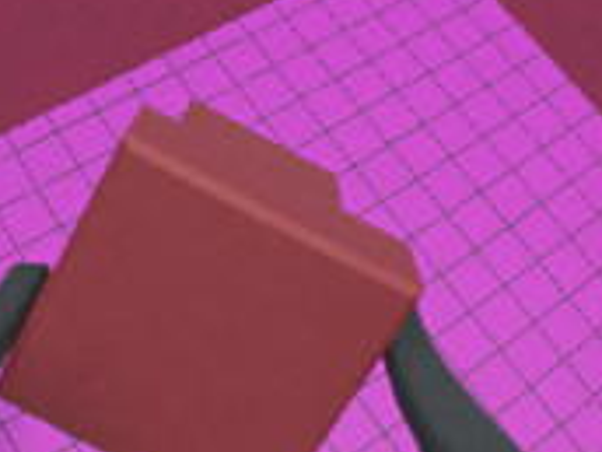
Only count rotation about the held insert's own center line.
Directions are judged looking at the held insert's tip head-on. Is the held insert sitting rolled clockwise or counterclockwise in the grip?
counterclockwise
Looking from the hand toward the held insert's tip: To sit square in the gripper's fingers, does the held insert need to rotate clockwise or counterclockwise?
counterclockwise
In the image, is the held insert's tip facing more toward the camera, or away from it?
away
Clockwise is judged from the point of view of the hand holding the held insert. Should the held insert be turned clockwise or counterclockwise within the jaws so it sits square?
counterclockwise
